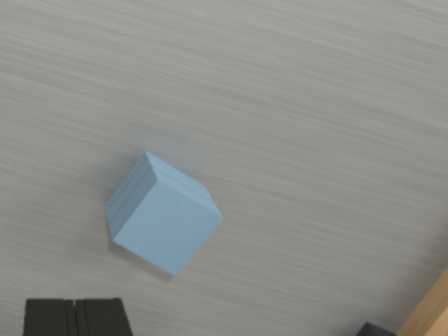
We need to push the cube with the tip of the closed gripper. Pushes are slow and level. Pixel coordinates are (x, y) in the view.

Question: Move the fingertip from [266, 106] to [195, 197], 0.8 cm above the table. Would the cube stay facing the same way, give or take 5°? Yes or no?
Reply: No
